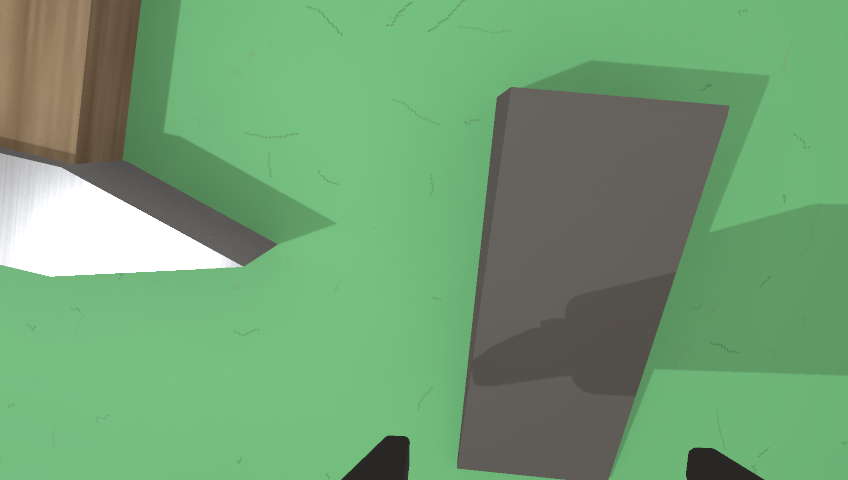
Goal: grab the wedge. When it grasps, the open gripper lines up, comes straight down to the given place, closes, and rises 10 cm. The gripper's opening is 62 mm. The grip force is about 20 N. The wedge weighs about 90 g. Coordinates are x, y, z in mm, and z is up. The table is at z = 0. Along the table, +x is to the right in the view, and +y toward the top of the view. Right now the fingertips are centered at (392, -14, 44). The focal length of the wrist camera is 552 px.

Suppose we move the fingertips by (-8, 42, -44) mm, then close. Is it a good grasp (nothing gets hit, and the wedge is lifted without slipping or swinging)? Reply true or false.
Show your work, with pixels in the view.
Open fingertips: (391, 234) and (607, 239)
Their height above the table: 0 mm
Way in: a finger hits the wedge at (652, 246).
Answer: false
